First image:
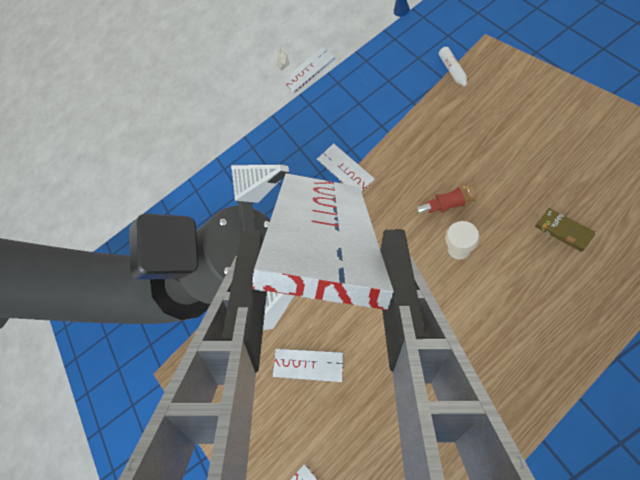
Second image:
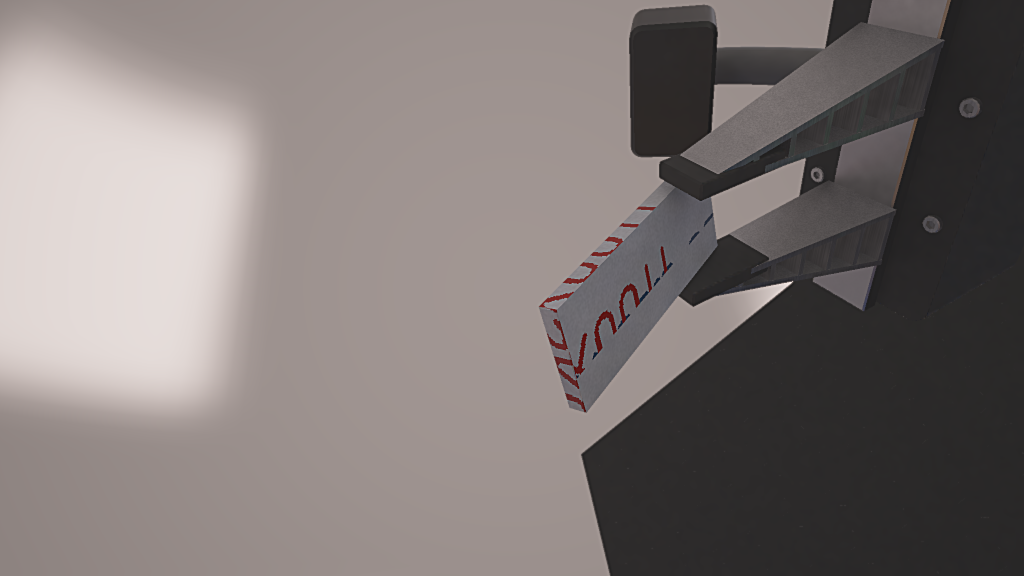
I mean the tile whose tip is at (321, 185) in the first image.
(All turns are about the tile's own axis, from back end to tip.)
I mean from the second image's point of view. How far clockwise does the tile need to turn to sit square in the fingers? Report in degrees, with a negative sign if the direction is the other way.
11

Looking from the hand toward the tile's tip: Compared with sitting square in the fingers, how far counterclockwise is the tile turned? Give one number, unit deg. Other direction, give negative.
-11

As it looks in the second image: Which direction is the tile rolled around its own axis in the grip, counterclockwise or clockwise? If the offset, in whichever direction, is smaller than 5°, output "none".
Counterclockwise

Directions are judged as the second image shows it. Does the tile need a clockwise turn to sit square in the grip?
Yes

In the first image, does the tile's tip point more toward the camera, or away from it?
Away
